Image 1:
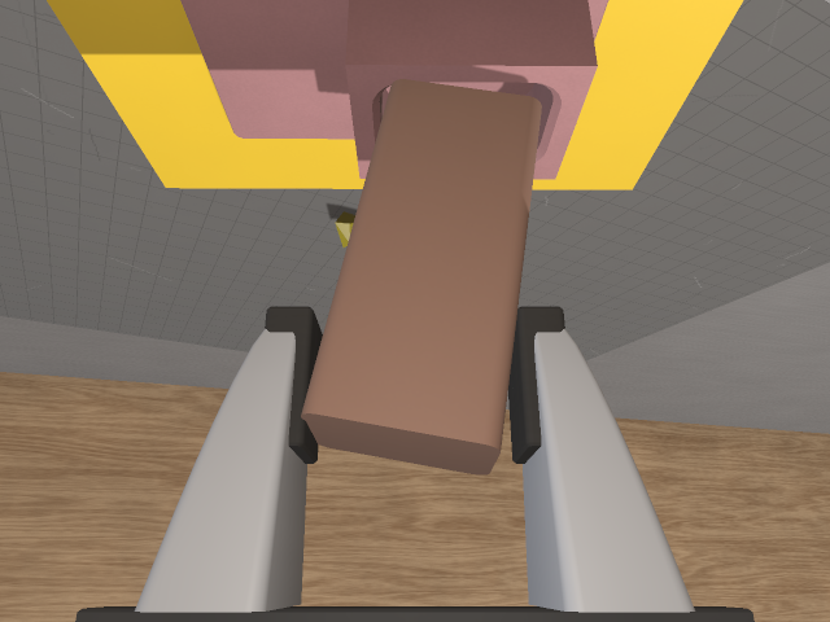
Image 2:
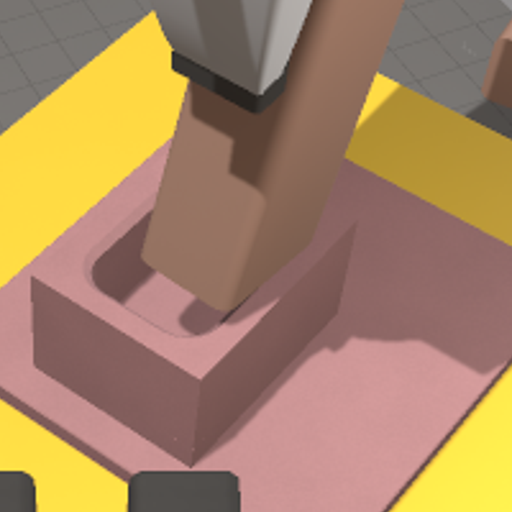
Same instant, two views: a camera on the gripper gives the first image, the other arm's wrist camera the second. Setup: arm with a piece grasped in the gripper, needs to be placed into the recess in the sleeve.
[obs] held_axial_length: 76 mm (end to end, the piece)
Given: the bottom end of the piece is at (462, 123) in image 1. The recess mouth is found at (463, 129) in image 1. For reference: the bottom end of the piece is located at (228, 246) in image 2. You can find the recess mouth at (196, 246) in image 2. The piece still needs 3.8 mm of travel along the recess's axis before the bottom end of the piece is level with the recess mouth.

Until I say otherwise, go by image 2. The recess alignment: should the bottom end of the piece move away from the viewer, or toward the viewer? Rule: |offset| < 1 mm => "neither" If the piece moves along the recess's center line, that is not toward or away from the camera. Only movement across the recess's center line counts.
away
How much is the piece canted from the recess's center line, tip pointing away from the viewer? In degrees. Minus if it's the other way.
-6.6
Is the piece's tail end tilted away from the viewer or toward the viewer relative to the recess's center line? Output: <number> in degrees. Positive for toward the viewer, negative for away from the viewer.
-6.6
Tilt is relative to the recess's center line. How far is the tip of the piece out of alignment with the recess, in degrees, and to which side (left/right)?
9.1 degrees, left
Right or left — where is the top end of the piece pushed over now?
It is pushed over to the right.
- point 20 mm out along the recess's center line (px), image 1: (466, 200)
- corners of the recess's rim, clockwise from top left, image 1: (378, 87), (559, 88), (535, 165), (383, 164)
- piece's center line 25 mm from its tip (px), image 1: (445, 211)
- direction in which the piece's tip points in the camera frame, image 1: [0.18, -0.88, 0.45]
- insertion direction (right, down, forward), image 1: [0.00, -0.92, 0.38]
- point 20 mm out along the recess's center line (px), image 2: (203, 172)
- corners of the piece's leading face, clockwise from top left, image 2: (134, 256), (230, 183), (317, 237), (225, 316)
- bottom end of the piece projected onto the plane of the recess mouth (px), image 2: (226, 259)
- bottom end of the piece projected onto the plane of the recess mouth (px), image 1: (462, 110)
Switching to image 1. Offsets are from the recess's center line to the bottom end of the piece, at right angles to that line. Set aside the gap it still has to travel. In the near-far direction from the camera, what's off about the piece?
It's too near the camera.
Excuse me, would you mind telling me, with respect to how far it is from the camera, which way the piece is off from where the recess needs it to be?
Too near the camera
